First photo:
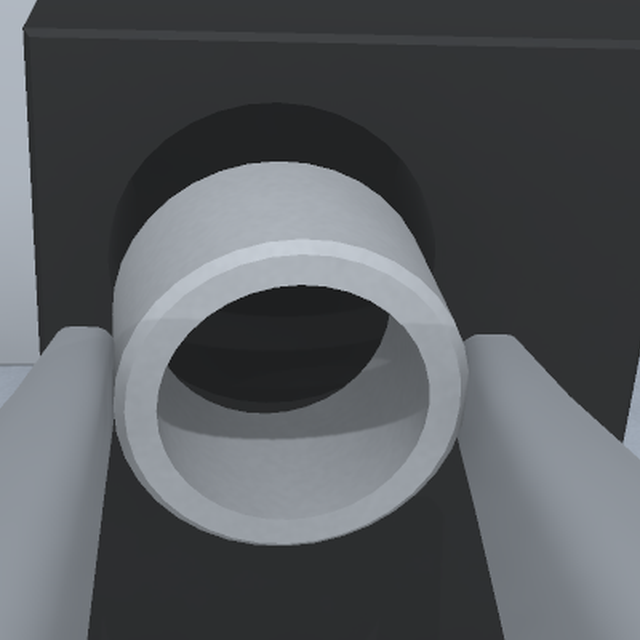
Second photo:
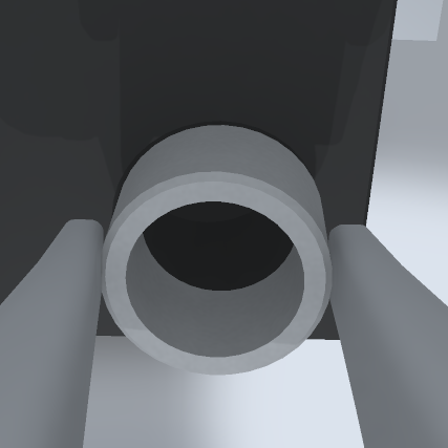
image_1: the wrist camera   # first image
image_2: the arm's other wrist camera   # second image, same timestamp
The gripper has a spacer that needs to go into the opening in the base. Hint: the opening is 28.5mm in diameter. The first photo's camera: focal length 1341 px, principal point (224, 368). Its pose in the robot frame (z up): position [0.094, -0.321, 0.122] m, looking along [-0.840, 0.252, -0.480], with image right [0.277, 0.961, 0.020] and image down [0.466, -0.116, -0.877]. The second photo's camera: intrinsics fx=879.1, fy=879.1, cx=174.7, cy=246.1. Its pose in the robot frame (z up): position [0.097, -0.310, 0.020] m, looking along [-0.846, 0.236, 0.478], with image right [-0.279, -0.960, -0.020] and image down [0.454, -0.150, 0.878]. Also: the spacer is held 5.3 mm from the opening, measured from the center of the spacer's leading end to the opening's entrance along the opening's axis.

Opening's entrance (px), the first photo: (271, 261)
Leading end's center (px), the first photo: (271, 310)
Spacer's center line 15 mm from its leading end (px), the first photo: (292, 402)
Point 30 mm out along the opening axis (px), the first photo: (284, 443)
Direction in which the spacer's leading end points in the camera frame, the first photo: [-0.08, -0.50, 0.86]
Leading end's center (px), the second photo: (219, 222)
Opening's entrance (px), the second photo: (216, 219)
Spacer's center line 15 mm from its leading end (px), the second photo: (214, 279)
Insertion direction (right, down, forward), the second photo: [0.00, -0.48, 0.88]
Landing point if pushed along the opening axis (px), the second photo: (217, 205)
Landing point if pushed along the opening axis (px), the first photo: (269, 284)

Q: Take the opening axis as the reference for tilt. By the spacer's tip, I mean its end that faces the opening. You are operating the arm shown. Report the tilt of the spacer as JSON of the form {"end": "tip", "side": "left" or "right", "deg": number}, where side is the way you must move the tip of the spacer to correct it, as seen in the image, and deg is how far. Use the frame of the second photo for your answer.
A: {"end": "tip", "side": "left", "deg": 4}

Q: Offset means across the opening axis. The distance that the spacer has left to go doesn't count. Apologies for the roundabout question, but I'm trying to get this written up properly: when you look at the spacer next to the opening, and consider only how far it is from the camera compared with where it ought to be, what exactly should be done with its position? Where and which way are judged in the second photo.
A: Move it farther from the camera

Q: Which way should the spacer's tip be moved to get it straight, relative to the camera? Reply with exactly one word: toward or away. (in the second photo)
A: toward

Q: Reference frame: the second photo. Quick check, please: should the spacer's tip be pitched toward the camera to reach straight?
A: Yes
